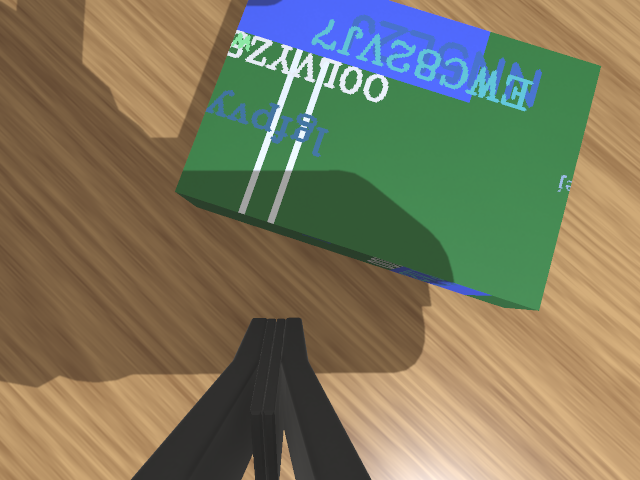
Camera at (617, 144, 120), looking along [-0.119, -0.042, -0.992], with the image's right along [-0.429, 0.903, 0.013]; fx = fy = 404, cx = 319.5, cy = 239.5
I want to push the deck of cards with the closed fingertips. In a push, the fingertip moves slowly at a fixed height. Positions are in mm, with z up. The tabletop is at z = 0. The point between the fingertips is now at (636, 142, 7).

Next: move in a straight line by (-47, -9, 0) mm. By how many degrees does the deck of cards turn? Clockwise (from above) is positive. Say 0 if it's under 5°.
14
